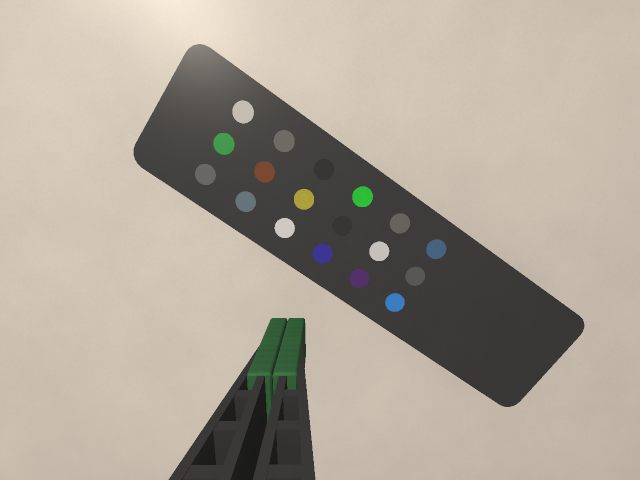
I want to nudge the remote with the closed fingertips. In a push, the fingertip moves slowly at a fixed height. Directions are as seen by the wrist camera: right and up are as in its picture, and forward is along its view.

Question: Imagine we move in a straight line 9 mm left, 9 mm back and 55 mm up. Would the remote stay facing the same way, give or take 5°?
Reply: No.

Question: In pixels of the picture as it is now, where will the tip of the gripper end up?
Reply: (262, 194)
